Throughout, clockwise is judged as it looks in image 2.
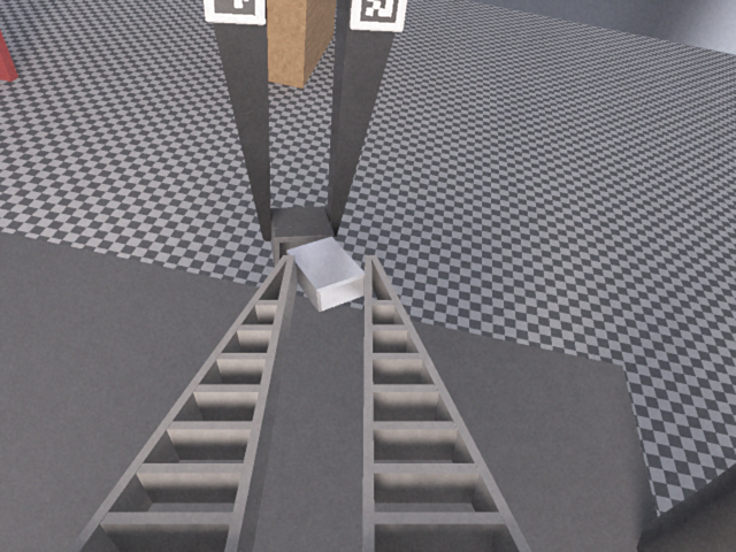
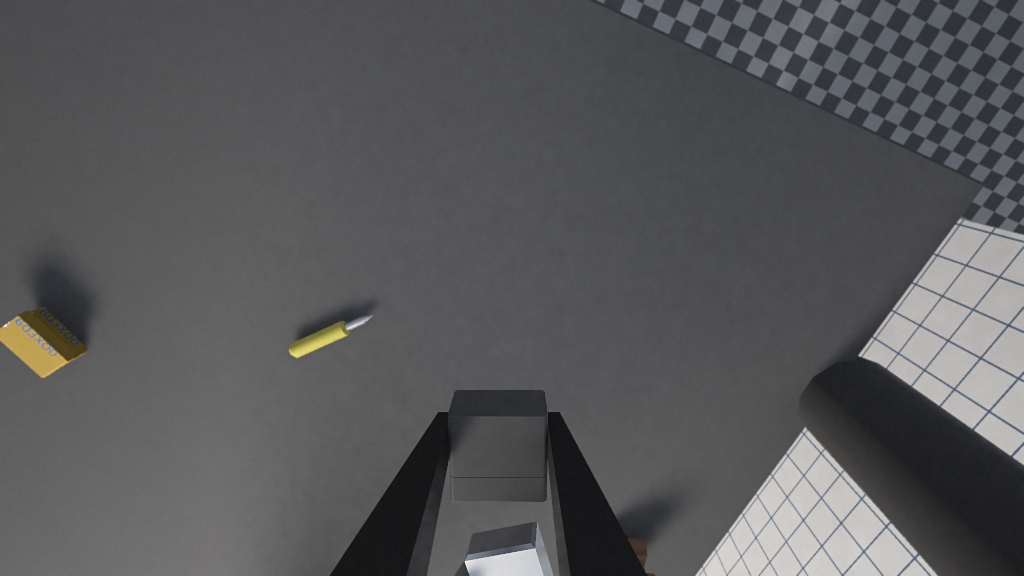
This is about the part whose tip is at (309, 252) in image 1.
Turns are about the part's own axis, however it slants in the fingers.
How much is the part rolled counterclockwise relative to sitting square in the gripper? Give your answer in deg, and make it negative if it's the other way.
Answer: -0.4
